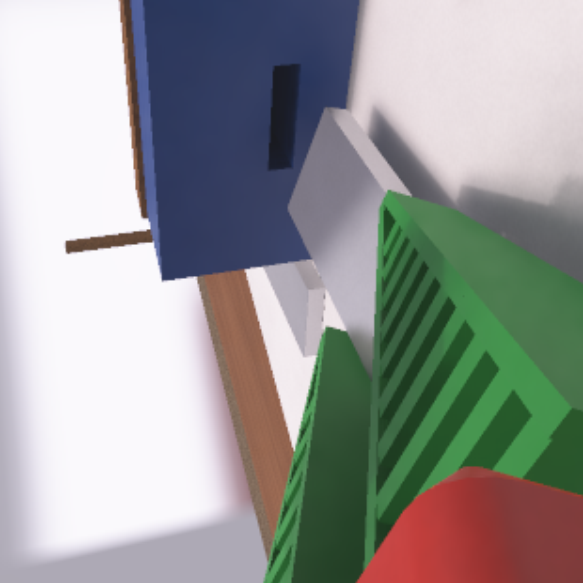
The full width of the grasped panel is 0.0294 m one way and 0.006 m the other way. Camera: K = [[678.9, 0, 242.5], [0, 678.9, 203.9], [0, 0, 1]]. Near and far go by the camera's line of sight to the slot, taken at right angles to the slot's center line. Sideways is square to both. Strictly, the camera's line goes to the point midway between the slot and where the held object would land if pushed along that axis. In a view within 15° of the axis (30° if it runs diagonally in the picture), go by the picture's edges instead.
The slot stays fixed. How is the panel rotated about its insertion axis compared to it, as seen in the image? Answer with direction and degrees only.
clockwise 15 degrees
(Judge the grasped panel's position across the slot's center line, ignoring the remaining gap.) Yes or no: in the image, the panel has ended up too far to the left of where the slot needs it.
No
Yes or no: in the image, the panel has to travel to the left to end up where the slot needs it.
Yes
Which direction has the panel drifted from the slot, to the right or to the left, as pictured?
It has drifted to the right.
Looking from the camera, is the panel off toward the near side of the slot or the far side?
Far side
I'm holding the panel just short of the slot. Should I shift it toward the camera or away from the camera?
I should shift it toward the camera.
